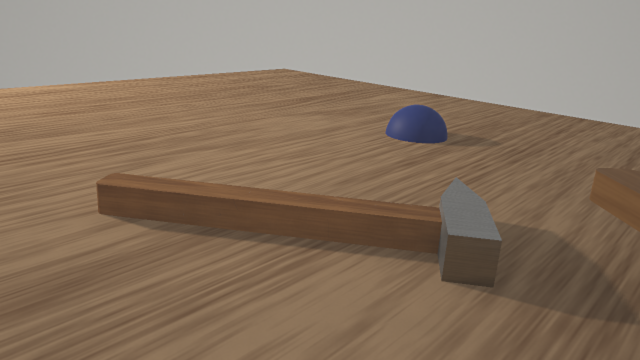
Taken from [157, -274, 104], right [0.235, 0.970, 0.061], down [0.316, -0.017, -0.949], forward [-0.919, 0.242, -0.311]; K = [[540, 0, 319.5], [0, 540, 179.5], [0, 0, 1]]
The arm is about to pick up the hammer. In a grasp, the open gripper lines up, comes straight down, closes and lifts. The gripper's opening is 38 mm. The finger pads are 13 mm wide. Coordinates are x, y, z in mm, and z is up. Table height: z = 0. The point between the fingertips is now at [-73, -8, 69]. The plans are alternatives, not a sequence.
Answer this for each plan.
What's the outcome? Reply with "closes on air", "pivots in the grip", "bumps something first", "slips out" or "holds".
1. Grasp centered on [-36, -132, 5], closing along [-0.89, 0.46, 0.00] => closes on air
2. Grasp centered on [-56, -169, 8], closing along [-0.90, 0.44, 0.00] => holds
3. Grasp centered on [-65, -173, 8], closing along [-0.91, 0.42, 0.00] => holds
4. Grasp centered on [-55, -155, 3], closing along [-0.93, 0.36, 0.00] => bumps something first
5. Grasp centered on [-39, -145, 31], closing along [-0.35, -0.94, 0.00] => closes on air
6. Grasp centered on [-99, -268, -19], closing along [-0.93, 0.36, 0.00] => bumps something first
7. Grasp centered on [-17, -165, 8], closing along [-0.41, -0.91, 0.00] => holds
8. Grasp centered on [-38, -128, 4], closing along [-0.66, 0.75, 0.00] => bumps something first
